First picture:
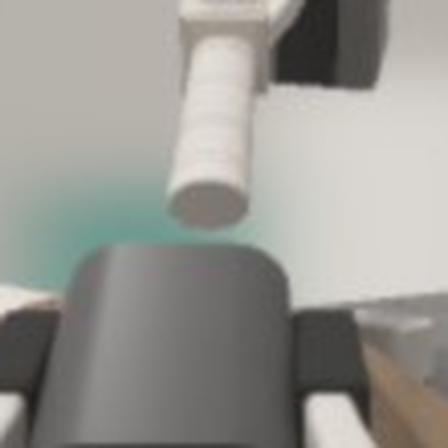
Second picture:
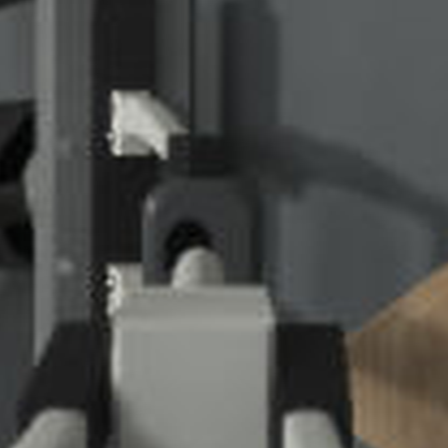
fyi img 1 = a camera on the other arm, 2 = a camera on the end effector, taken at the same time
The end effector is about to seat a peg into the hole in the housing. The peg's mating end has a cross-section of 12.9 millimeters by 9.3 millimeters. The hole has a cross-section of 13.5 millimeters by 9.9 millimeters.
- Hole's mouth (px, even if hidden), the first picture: (183, 293)
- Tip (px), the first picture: (208, 205)
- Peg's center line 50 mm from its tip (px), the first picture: (221, 85)
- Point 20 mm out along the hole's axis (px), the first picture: (190, 216)
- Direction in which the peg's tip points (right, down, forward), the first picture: [-0.01, 0.37, -0.93]
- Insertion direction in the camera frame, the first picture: [0.00, 0.43, -0.90]
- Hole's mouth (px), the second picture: (188, 253)
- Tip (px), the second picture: (199, 283)
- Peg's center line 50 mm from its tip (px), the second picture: (197, 332)
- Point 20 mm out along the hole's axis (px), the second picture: (181, 264)
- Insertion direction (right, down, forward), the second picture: [0.02, 0.01, 1.00]
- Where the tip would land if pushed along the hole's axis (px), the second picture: (208, 264)
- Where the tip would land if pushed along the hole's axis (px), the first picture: (200, 318)
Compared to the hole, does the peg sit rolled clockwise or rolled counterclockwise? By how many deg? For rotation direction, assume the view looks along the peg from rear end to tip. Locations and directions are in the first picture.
0 degrees
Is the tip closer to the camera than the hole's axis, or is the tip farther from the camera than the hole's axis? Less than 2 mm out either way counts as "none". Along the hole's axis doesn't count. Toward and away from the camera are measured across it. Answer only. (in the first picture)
Farther
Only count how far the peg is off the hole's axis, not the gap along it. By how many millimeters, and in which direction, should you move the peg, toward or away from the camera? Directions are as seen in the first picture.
4 mm toward the camera
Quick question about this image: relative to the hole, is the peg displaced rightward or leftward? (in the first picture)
It's displaced rightward.
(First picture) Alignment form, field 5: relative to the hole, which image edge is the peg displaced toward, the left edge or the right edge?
Right edge
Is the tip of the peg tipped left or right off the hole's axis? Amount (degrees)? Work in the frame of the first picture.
Left, 1 degree
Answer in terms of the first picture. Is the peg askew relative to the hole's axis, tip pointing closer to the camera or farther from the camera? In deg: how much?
Closer, 3 degrees
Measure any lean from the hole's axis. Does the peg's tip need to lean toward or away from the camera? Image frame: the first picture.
It needs to lean away from the camera.
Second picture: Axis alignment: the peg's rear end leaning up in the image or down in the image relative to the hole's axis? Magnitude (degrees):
Down, 1 degree
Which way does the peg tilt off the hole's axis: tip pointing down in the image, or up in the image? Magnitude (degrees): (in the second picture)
Up, 1 degree
